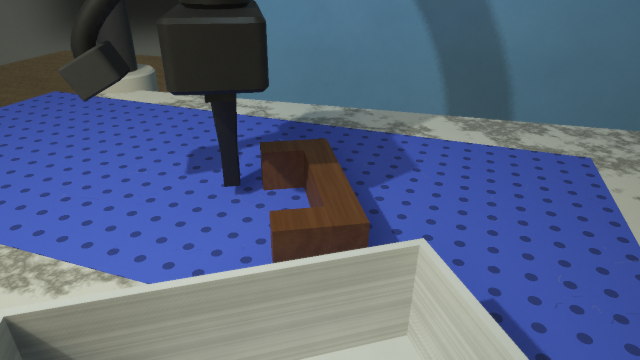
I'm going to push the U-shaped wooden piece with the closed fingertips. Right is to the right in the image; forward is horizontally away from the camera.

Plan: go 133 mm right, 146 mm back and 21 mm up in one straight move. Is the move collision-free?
No.
